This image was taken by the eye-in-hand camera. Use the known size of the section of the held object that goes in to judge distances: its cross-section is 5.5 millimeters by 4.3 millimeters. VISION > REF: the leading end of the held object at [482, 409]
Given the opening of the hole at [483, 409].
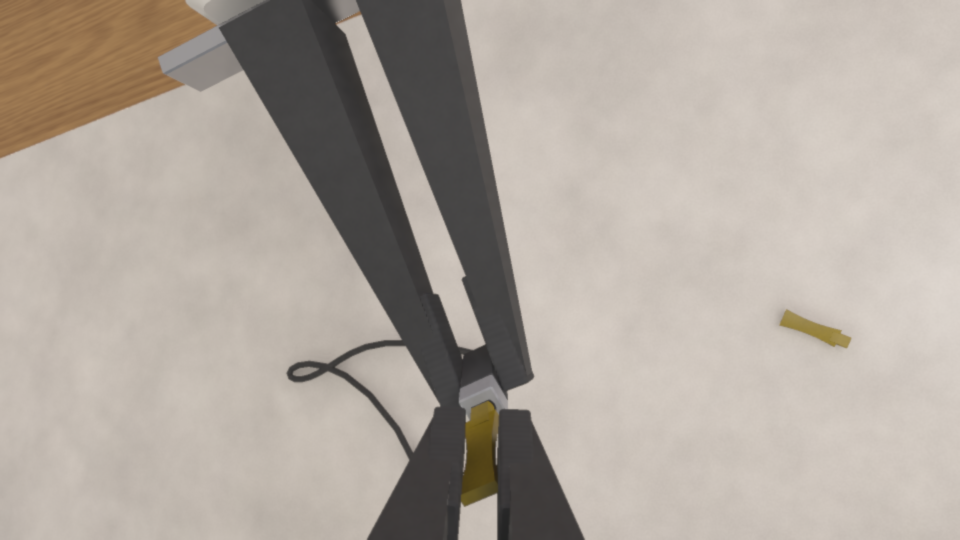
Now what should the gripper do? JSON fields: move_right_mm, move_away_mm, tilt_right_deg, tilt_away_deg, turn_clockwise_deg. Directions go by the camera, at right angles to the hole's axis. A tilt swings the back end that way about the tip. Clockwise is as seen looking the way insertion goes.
{"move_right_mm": 0.2, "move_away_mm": 0.0, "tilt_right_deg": 0, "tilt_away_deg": 0, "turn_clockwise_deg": 0}

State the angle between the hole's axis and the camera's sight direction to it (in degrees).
33°

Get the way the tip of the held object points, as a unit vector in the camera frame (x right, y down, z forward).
[0.01, -0.35, 0.94]

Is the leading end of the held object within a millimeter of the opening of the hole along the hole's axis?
Yes

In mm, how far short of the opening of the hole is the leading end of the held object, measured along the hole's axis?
0.2 mm

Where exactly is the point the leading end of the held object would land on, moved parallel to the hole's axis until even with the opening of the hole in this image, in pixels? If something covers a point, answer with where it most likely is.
[482, 409]
